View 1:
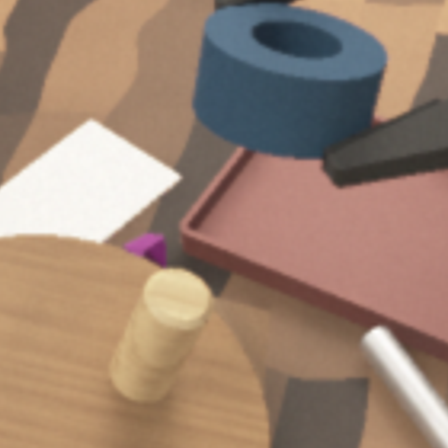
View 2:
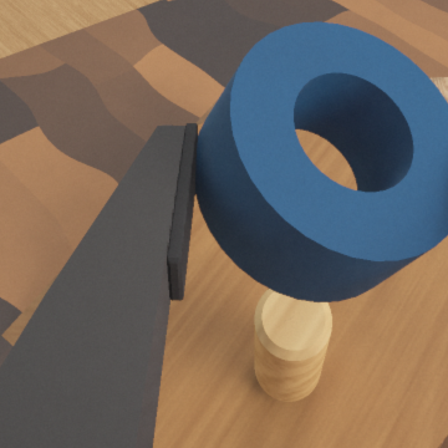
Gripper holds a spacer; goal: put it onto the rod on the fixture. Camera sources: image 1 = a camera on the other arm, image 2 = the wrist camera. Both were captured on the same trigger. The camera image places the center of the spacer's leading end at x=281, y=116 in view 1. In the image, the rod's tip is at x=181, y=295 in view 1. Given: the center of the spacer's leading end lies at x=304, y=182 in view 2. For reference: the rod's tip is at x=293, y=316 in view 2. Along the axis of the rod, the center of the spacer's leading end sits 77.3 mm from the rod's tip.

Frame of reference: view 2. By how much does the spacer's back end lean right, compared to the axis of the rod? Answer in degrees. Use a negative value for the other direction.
20
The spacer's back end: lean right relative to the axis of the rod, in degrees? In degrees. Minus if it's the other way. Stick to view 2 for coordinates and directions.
20
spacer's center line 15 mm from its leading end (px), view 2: x=340, y=144
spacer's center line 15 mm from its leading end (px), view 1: x=292, y=59
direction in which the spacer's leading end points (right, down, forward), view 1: [-0.18, 0.72, 0.67]
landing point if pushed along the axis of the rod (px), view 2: x=289, y=321
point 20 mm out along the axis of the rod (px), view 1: x=201, y=254
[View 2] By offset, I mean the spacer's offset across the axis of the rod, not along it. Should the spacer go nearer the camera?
No
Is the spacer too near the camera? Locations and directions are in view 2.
Yes
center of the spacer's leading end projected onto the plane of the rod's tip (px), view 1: x=186, y=297
